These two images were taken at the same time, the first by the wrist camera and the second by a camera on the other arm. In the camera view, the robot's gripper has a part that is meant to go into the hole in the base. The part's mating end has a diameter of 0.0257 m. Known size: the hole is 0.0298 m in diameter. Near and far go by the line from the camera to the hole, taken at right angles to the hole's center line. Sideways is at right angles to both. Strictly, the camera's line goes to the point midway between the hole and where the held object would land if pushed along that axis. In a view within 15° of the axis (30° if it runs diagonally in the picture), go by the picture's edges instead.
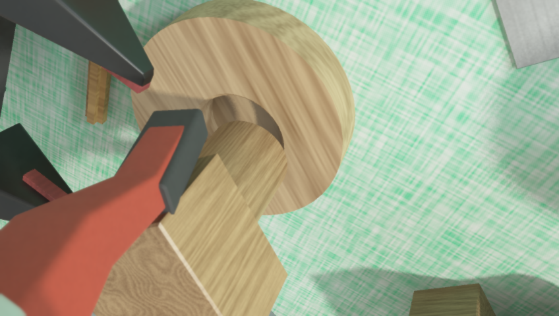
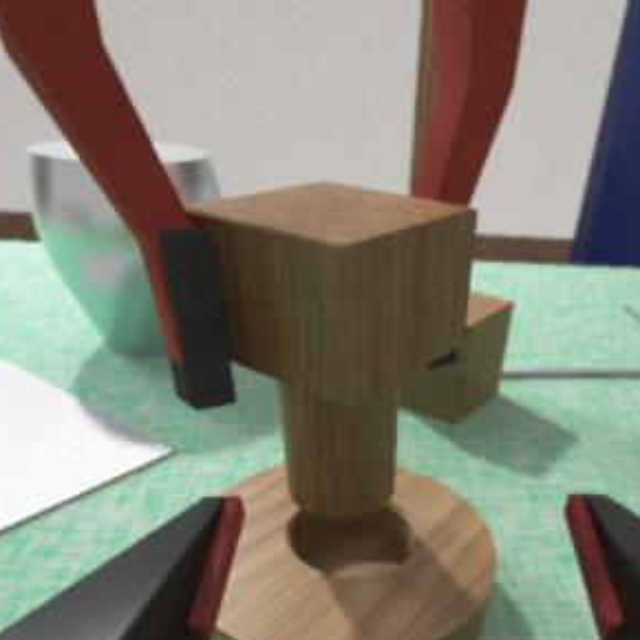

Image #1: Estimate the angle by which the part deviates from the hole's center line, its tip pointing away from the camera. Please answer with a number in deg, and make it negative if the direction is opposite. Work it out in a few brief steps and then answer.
If it were straight, the part would be seen about 43° from end-on
It's seen about 41° from end-on
Its rear end leans 43 - 41 = 2° closer to the camera, so its tip points farther from the camera
So: +2
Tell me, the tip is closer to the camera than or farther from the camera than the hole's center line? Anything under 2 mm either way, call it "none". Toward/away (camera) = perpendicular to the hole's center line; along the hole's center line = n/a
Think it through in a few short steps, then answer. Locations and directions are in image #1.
Image #1: tip at [248, 157], hole at [237, 137]
Image #2: tip at [341, 485], hole at [353, 531]
Let g be the gap along the axis, d the offset away from image #1's camera, and s the offset to the right in image #1
s ≈ 6.4 mm
In image #1 it looks 2.9 mm out along the axis: 0.67 g + 0.74 d - 0.02 s = 2.9
In image #2 it looks -3.0 mm across the axis (right is positive): 0.99 d + 0.13 s = -3.0
Solving: g = 8.8 mm, d = -3.9 mm
So: closer
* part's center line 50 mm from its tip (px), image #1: [164, 270]
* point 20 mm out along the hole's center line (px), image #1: [210, 173]
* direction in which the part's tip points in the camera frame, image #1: [0.34, -0.53, 0.77]
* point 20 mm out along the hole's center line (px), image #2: [354, 460]
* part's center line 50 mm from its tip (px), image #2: [335, 265]
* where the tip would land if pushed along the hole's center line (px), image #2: [341, 514]
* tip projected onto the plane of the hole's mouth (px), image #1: [258, 141]
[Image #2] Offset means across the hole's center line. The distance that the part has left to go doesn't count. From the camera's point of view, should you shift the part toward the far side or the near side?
The near side
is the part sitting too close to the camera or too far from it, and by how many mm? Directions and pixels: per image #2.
too far from the camera, 6.8 mm
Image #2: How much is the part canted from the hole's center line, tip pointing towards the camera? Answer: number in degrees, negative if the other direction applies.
-1
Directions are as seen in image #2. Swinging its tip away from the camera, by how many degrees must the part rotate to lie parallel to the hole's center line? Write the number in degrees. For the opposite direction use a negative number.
-1
